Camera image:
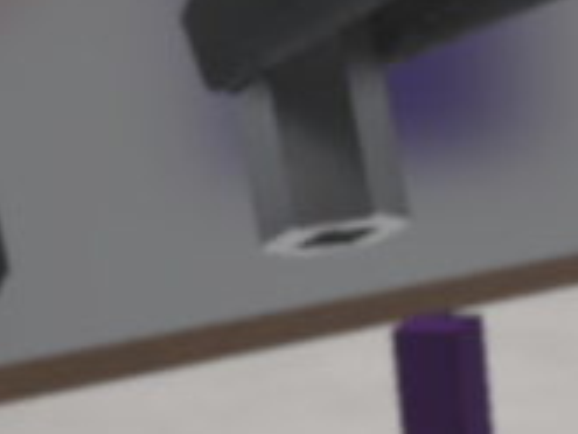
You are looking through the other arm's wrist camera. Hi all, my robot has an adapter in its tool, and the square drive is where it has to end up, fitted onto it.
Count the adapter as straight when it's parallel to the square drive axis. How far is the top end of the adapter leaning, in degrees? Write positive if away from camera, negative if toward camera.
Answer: +20°

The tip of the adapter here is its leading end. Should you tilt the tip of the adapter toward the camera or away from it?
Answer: away

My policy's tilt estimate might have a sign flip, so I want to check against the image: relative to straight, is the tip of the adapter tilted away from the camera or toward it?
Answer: The tip is tilted toward the camera.

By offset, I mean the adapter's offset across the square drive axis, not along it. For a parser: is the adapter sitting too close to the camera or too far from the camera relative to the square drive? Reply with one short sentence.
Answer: It is too far from the camera.

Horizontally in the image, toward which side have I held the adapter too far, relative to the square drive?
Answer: The left.

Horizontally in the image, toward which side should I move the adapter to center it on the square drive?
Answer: The right.

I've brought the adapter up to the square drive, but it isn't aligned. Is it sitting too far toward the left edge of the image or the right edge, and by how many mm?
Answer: The left edge, 8 mm

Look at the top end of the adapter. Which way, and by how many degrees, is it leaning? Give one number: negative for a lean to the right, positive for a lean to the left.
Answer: +5°

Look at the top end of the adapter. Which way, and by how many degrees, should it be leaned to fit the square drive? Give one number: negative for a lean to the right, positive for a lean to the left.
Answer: -5°
